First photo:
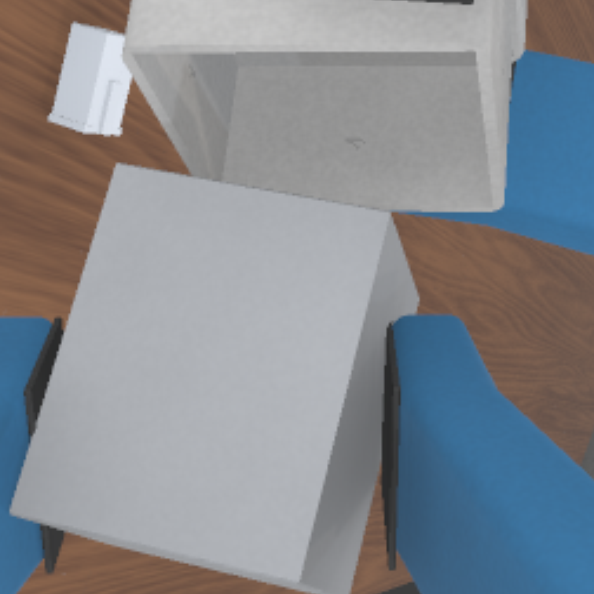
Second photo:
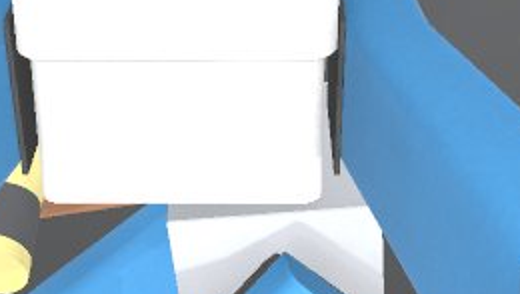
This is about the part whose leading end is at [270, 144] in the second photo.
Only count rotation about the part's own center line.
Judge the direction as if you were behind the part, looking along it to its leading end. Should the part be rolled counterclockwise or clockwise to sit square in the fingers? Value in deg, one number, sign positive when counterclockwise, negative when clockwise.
-10
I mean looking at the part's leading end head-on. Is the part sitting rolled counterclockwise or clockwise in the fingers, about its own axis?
Clockwise
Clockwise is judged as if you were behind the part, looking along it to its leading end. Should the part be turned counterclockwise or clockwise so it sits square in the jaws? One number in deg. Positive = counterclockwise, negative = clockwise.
-10
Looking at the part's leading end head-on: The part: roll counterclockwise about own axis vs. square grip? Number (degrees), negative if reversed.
-10
